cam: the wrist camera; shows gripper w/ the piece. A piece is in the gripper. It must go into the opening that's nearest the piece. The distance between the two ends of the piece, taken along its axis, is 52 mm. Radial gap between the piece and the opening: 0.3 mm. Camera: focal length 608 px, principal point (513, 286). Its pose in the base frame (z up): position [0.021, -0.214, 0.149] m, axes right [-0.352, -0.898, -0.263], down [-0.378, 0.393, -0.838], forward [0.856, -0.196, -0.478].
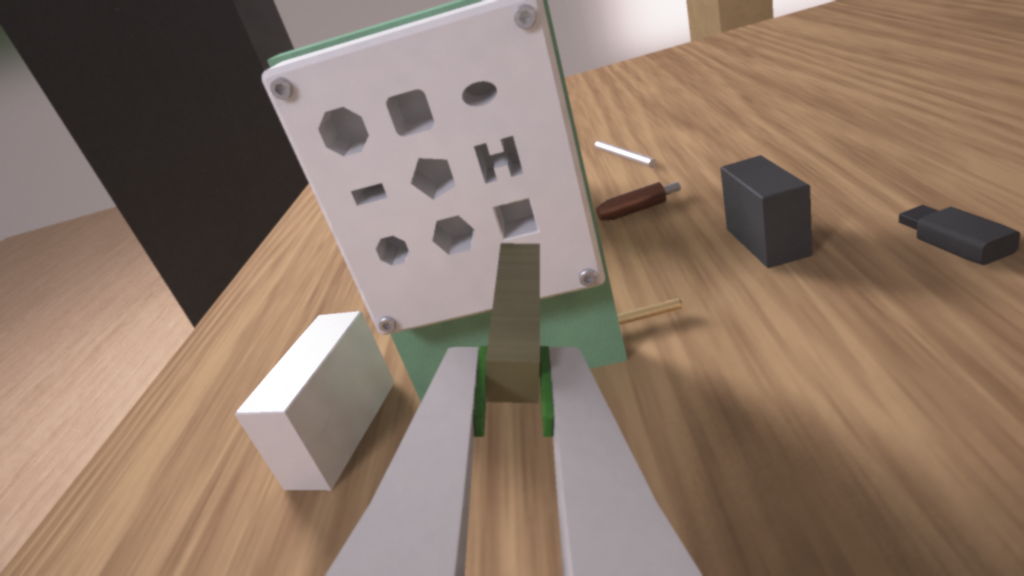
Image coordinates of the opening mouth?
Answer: (516, 219)
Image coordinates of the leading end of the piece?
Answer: (520, 260)
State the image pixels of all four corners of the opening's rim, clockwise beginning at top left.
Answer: (494, 208), (529, 199), (538, 231), (503, 239)
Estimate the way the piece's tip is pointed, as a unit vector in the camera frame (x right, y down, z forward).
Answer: [0.04, -0.50, 0.86]
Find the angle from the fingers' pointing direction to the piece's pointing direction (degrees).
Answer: 2.2
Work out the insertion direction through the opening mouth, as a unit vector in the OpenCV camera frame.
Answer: [0.00, -0.50, 0.87]
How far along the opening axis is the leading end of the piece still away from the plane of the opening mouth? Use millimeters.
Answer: 28.3 mm
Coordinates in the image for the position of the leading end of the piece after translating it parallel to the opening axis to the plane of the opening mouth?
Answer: (519, 219)
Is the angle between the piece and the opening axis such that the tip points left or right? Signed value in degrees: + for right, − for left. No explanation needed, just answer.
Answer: 2.1
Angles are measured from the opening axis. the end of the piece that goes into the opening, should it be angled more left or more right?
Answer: left
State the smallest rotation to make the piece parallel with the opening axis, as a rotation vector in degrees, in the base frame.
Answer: [0, 0, 2]
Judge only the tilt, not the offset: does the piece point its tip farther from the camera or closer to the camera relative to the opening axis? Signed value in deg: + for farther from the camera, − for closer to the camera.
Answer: -0.6
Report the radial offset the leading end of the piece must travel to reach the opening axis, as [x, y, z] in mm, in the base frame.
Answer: [0.3, 0.9, 0.1]
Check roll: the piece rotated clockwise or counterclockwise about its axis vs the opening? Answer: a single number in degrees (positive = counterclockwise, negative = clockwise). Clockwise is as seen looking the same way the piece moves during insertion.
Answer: -15.2
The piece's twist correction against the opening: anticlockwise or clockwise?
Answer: The twist correction is anticlockwise.
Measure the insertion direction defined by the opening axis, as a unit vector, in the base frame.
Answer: [0.93, -0.36, 0.00]
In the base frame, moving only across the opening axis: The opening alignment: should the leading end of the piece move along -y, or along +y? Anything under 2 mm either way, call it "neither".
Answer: neither
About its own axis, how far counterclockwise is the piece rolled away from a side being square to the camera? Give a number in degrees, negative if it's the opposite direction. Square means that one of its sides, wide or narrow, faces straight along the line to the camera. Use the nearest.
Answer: 2.8
